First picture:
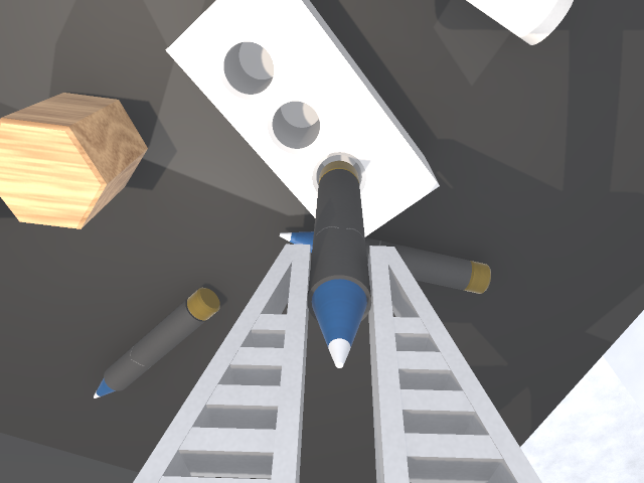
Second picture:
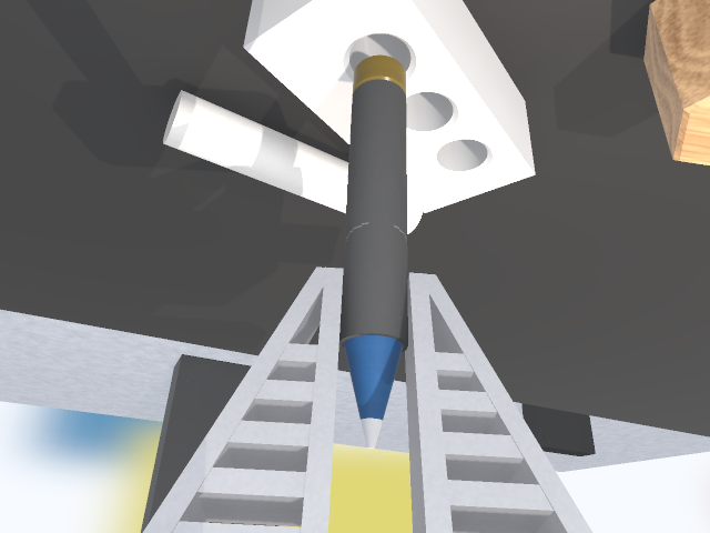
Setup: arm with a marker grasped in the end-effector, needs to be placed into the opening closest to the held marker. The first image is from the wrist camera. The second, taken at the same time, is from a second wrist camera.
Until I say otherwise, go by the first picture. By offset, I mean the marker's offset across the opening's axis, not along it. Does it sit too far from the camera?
No.

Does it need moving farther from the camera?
Yes.

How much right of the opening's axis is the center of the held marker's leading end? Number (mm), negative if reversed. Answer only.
-0.1
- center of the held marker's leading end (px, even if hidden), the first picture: (338, 178)
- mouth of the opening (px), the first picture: (339, 178)
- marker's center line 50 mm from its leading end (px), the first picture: (339, 254)
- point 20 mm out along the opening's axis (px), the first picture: (339, 202)
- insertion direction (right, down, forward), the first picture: [0.03, -0.46, 0.89]
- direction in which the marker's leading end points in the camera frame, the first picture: [0.03, -0.46, 0.89]
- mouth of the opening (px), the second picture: (379, 63)
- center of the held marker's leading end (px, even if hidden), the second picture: (379, 73)
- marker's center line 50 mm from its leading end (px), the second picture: (375, 252)
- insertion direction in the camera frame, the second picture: [0.04, -0.88, 0.47]
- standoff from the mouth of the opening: 2.4 mm
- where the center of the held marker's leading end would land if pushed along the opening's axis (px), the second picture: (380, 66)
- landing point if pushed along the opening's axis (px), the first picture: (338, 176)
